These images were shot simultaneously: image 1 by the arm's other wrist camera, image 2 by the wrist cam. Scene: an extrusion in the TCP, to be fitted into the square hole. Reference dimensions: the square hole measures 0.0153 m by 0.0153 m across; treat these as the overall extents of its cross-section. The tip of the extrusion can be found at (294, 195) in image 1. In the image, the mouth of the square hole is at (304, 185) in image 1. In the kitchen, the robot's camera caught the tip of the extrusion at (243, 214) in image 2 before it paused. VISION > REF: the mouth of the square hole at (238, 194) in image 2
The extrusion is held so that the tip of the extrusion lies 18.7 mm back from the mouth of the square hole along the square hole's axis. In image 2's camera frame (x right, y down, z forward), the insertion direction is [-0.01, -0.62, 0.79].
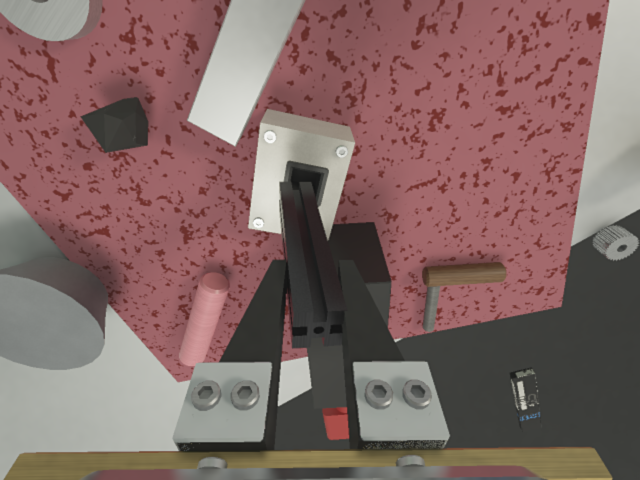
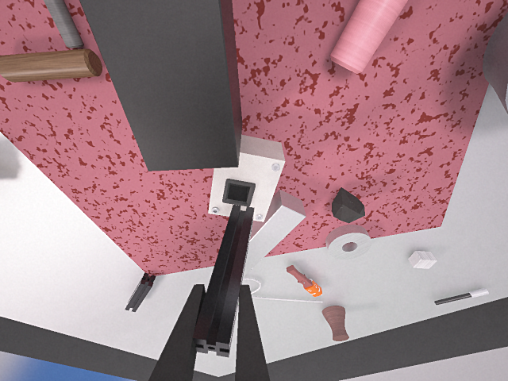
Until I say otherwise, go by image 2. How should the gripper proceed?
Swing the extrusion's tail end 7° to the right, pivoting on its tip. Roll it 8° clockwise, as seen from its tail end. Move the extrusion 4.4 mm to the left and 2.7 mm toward the viewer. Then slide it straight in.

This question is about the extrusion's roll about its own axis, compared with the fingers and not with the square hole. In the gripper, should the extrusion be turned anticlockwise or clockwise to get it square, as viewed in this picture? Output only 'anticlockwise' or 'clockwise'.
anticlockwise

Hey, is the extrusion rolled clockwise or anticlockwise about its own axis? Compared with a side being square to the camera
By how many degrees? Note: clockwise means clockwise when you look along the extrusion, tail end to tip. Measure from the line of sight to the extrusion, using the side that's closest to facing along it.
7° anticlockwise
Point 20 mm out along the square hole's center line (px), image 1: (303, 202)
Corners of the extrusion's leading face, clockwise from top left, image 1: (279, 181), (311, 181), (309, 209), (278, 209)
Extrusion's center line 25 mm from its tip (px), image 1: (299, 223)
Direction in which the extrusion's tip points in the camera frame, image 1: [-0.14, -0.57, 0.81]
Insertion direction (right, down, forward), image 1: [-0.02, -0.56, 0.83]
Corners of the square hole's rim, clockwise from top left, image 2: (230, 184), (250, 187), (246, 203), (227, 199)
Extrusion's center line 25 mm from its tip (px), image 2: (236, 241)
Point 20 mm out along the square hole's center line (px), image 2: (237, 212)
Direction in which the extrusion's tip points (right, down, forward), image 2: [0.12, -0.59, 0.80]
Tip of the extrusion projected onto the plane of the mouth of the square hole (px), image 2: (244, 197)
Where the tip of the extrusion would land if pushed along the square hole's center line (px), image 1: (296, 180)

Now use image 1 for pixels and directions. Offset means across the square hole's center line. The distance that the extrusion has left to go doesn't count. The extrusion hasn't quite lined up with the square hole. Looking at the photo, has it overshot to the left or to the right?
It has overshot to the left.

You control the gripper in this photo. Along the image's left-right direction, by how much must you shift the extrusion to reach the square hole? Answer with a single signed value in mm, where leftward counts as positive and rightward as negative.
-4.4 mm
